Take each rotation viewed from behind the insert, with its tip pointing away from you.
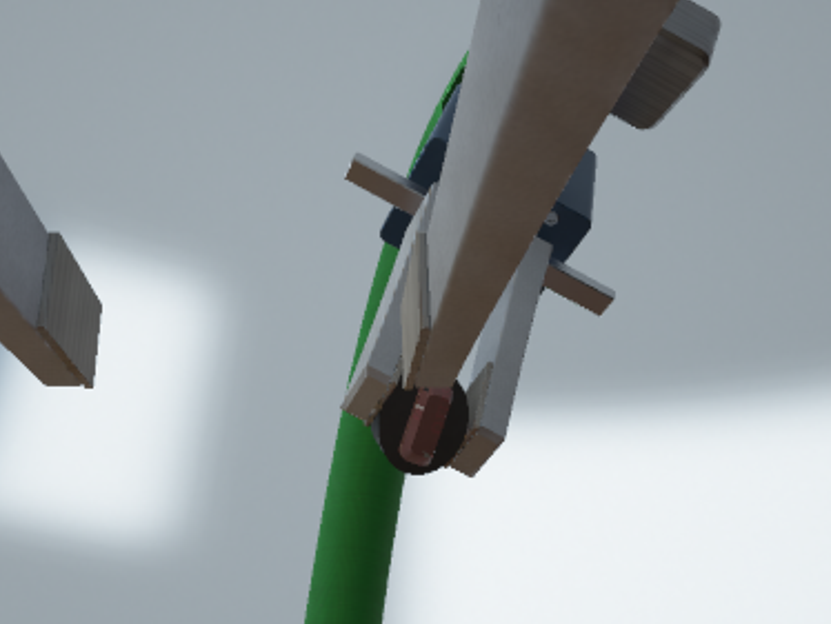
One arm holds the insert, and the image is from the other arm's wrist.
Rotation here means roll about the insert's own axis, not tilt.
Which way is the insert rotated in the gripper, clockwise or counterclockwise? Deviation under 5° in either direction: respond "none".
clockwise
